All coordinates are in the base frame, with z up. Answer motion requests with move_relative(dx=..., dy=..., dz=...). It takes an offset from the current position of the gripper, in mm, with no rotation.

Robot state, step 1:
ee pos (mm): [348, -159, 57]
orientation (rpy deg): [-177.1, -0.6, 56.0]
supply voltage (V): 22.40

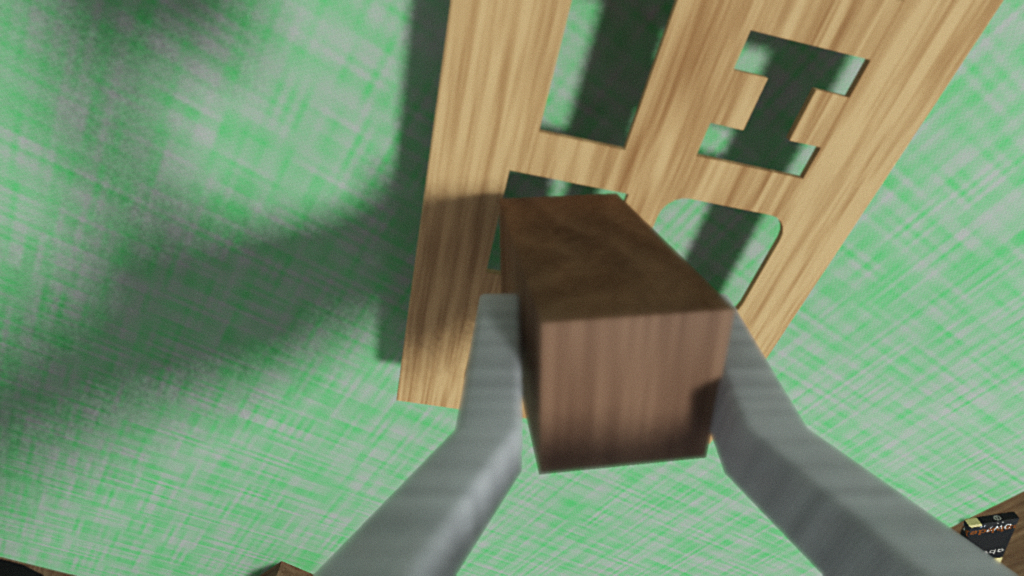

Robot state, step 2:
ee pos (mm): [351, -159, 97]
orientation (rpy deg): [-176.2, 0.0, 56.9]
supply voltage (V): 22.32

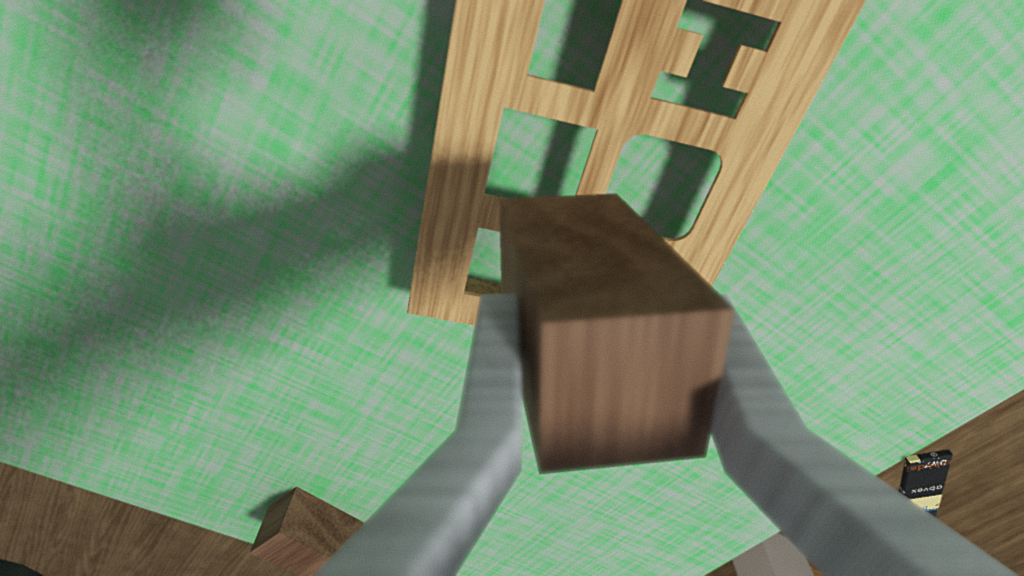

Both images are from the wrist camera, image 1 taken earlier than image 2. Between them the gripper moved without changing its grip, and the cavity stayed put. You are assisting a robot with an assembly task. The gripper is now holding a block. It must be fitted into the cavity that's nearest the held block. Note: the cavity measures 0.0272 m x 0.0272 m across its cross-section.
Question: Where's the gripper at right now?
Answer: [351, -159, 97]
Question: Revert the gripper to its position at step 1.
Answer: move_relative(dx=-3, dy=0, dz=-40)
